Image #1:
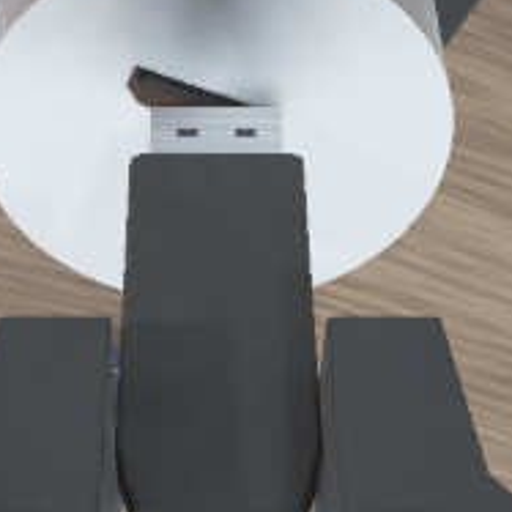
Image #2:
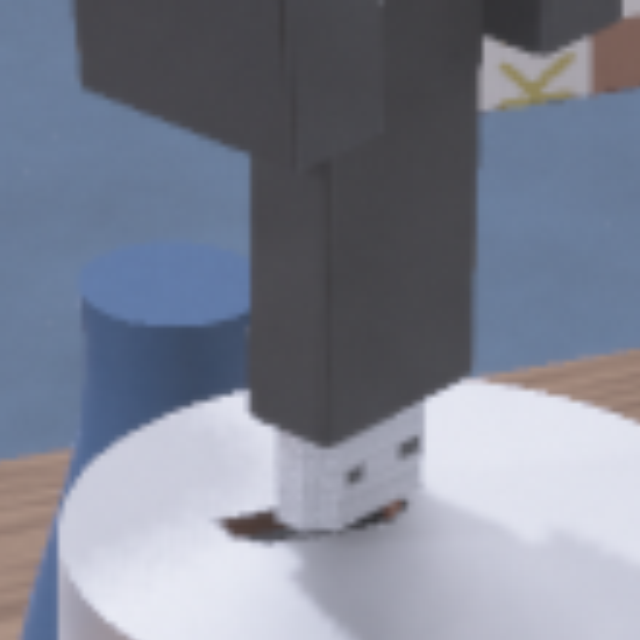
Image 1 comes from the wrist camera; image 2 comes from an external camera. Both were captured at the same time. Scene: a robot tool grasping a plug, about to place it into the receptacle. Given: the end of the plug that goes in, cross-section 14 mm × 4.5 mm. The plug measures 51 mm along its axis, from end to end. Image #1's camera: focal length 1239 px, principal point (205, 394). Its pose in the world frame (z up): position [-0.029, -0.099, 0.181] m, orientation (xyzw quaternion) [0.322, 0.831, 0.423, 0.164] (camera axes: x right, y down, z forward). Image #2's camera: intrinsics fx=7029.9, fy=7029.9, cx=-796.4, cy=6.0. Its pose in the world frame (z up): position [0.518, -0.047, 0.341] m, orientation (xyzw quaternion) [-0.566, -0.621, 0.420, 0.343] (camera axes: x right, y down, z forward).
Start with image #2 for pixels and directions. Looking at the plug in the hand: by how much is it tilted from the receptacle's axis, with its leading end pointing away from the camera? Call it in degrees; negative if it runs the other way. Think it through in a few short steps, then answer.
Leading end at (358, 500)
20 mm back along its center line: (363, 269)
If it were straight, that would be at (363, 269)
The difference has a component of 0.0 px towards the camera
At about 5.88 px/mm, that's 0.0 / 5.88 = 0.0 mm
Its rear end leans asin(0.0 / 20) = 0° that way
So: 0
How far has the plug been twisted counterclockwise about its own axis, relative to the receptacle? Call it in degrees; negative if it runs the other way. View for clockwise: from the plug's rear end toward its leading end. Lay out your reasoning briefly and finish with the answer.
Across its leading end, its midline runs from (336, 491) to (380, 510)
Matched to the receptacle, that would run from (345, 487) to (370, 513)
So it's rolled about 24° counterclockwise
So: 24
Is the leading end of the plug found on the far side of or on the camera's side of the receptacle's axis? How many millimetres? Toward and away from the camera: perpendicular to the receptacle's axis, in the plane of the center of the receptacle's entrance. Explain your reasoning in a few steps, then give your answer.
Image #2: leading end at (358, 500), receptacle at (315, 518)
Image #1: leading end at (216, 121), receptacle at (189, 102)
Let g be the gap along the axis, d the offset away from image #2's camera, and s the offset to the right in image #2
s ≈ 3.2 mm
In image #2 it looks 1.5 mm out along the axis: 0.88 g + 0.48 d = 1.5
In image #1 it looks 2.0 mm out along the axis: 0.65 g - 0.5 d + 0.57 s = 2.0
Solving: g = 1.1 mm, d = 1.1 mm
So: Far side, 1.1 mm
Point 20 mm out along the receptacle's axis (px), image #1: (187, 238)
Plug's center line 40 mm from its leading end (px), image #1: (218, 423)
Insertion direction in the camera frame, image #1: [0.00, -0.81, 0.59]
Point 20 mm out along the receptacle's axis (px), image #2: (319, 287)
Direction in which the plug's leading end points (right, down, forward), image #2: [0.05, 0.91, 0.41]
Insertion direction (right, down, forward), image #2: [0.05, 0.91, 0.41]
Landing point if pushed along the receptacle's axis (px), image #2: (358, 513)
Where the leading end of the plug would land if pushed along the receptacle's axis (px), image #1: (216, 114)
